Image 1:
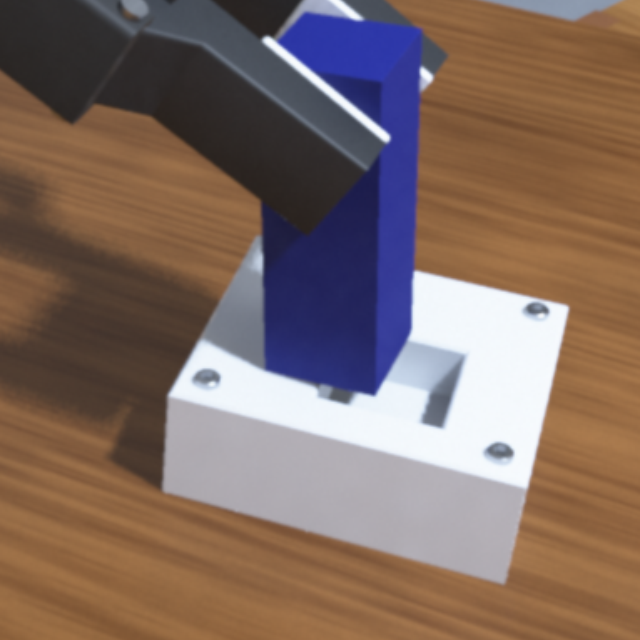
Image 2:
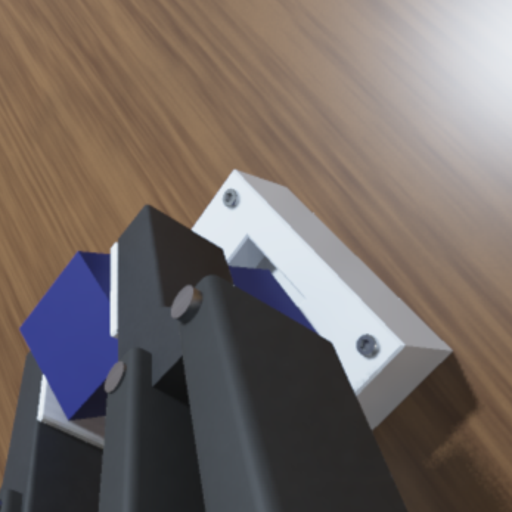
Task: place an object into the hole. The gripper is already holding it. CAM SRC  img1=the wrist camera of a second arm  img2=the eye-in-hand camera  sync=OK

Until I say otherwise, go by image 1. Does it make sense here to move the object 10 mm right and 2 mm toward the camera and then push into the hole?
No. Swing the object's back end 6 deg right, pivoting on its tip. Twist it 6 deg counterclockwise, as seen from its back end. Then make that move, and slide it straight in.
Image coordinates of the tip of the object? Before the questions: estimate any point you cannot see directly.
[339, 351]
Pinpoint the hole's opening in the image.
[392, 372]
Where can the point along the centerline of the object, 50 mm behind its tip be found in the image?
[340, 113]
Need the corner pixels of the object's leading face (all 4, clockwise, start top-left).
[306, 309], [412, 332], [375, 397], [264, 371]
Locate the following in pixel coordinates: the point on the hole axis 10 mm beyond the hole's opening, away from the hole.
[399, 329]
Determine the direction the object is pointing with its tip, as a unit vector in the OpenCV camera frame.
[0.04, 0.86, 0.50]
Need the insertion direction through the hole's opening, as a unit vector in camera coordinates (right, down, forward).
[-0.06, 0.84, 0.53]
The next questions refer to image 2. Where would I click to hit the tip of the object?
[265, 332]
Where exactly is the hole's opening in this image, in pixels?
[245, 301]
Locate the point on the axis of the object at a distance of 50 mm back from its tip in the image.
[122, 335]
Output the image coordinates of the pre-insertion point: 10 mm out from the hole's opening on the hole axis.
[220, 298]
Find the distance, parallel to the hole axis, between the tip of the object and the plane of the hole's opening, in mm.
1 mm
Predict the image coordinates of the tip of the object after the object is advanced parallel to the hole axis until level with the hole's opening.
[268, 332]
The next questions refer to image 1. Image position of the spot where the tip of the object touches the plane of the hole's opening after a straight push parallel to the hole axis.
[338, 357]
